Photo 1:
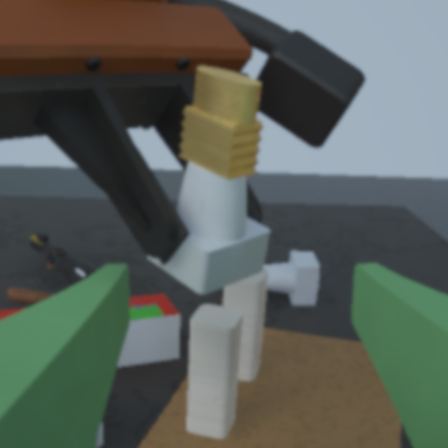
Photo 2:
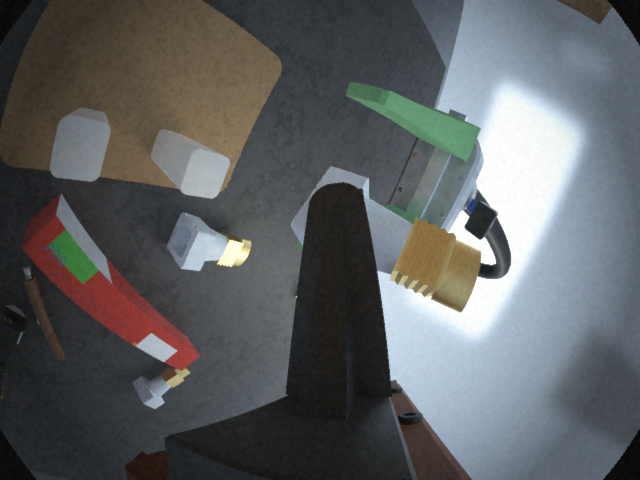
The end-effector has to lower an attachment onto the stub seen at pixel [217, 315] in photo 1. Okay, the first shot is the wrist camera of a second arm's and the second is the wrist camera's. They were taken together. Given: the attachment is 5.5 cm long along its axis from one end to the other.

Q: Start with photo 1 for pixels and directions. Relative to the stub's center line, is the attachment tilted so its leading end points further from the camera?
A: yes
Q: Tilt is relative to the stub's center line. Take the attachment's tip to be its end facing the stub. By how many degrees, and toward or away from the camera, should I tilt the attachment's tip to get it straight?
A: 7.7 degrees, toward the camera.
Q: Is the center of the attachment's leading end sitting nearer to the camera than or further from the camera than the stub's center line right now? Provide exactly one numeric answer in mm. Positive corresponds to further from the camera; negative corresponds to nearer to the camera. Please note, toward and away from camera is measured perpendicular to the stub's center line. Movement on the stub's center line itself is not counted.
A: -27.5
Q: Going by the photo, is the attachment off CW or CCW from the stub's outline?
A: It's off 29.9° CW.
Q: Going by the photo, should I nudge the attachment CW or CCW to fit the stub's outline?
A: Nudge it 29.9° CCW.
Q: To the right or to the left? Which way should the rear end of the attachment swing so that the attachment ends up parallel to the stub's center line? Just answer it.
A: left
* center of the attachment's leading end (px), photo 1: (205,264)
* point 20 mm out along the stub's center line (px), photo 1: (220,262)
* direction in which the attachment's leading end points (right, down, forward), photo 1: [-0.10, 0.92, 0.37]
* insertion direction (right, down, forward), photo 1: [-0.04, 0.97, 0.24]
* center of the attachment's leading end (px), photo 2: (319,213)
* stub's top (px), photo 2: (206,175)
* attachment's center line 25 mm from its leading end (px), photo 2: (387,242)
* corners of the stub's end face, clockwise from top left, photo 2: (194,146), (232,158), (216,199), (178,193)
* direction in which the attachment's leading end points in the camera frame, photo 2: [-0.85, -0.39, 0.36]
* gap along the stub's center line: 29.8 mm
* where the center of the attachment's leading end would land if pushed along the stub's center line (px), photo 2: (264,182)
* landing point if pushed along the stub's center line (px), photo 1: (200,354)
